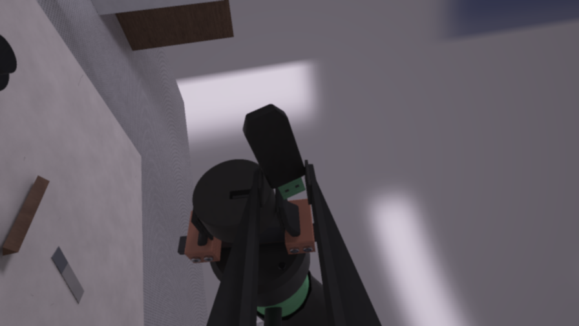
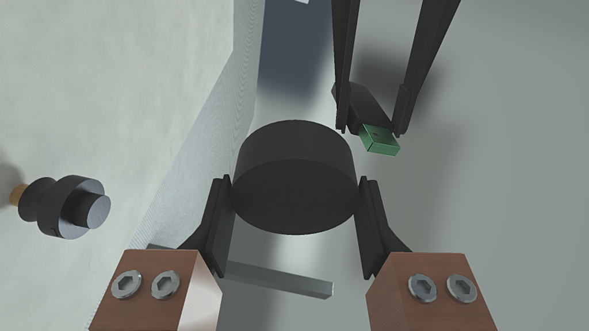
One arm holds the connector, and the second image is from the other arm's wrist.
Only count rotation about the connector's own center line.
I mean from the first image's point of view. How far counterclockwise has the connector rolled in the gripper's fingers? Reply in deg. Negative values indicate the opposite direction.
16.6
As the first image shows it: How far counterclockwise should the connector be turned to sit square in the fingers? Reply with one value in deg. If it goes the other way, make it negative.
-16.6
